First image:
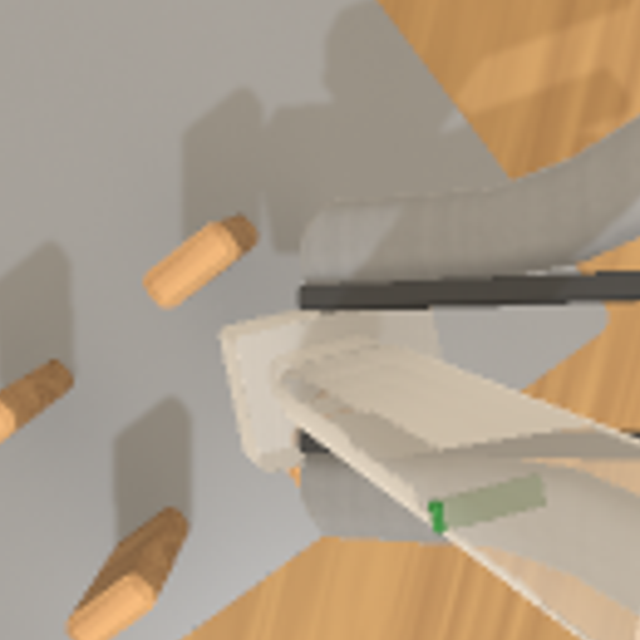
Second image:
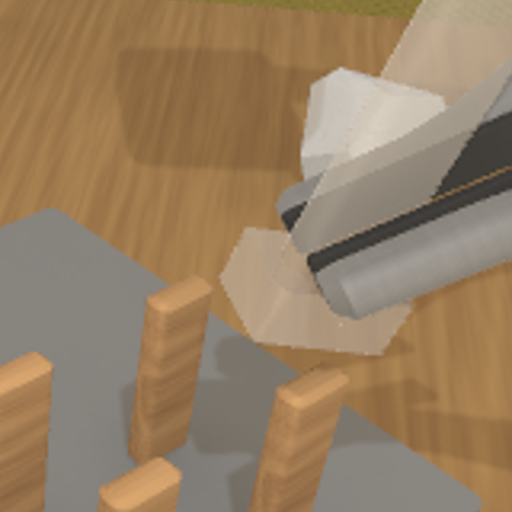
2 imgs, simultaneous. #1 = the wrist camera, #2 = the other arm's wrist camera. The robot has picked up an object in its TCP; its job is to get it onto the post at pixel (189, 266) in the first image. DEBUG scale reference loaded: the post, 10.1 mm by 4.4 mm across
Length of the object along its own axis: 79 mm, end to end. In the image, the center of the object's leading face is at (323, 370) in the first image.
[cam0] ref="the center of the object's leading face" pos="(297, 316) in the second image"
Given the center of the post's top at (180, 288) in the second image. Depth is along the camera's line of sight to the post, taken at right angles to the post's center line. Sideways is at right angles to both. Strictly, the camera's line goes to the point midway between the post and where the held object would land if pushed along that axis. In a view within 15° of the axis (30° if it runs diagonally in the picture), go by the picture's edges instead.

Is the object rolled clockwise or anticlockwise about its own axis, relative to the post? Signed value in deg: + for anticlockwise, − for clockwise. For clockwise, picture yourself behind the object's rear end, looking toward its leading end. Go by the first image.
-26.0

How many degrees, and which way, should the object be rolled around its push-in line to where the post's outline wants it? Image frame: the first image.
26.0° counterclockwise.

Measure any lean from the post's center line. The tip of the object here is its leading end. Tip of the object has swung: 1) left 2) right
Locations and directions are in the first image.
1

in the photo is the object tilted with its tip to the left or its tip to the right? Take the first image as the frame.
left

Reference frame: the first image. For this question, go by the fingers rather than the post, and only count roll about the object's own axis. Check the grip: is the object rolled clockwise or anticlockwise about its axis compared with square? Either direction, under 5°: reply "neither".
anticlockwise

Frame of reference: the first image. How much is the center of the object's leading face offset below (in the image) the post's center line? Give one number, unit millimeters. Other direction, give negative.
9.8
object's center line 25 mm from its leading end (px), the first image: (400, 412)
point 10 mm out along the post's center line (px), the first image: (176, 273)
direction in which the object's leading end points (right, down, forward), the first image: [-0.19, -0.15, 0.97]
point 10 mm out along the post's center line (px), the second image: (189, 228)
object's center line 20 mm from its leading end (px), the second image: (375, 189)
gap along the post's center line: 3.1 mm
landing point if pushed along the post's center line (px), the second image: (293, 335)
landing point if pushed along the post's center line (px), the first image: (324, 366)

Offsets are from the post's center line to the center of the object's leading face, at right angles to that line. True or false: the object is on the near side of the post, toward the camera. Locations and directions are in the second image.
True

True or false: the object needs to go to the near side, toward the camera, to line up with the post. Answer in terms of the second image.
False

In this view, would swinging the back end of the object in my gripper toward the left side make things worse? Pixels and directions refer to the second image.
No

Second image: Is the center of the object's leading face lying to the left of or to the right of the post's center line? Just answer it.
right

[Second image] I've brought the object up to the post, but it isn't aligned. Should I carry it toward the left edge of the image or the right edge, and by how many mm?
The left edge, 15.5 mm
